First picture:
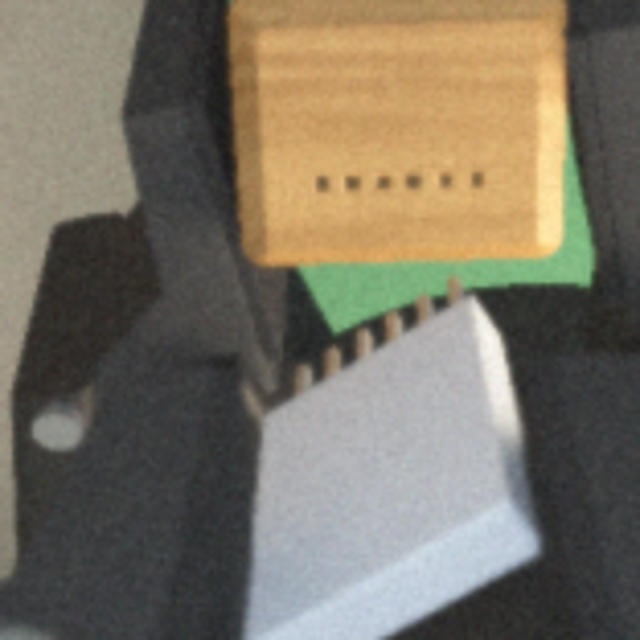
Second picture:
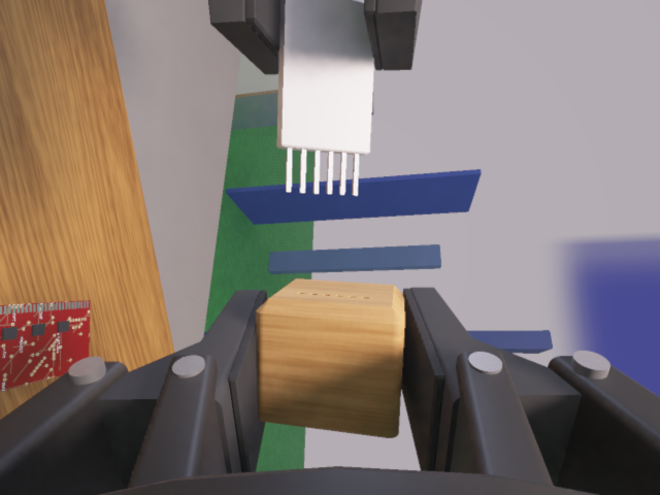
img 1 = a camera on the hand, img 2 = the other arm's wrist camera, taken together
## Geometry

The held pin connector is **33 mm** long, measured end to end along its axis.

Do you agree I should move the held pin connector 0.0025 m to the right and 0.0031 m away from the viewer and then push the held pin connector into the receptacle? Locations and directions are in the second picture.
Not yet. Twist the held pin connector 31° clockwise, as seen from its rear end. Then make that move, and push it straight in.
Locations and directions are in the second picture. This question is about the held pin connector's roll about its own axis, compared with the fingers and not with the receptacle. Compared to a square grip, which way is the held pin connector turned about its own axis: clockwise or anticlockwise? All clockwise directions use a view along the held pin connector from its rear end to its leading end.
Anticlockwise
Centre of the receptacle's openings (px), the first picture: (398, 182)
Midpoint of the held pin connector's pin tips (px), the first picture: (378, 325)
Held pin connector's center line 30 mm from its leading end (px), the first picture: (390, 570)
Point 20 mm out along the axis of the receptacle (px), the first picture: (405, 284)
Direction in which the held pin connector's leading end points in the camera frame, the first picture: [-0.01, -0.35, 0.94]
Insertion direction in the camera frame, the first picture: [0.00, -0.36, 0.93]
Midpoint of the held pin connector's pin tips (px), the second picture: (322, 193)
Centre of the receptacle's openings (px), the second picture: (333, 295)
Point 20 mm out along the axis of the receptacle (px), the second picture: (336, 191)
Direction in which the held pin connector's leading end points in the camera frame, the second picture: [-0.04, 0.99, 0.12]
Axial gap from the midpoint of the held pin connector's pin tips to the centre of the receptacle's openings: 0.0194 m
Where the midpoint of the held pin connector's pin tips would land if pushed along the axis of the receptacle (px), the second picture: (319, 298)
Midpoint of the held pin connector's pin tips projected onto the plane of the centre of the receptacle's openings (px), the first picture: (375, 221)
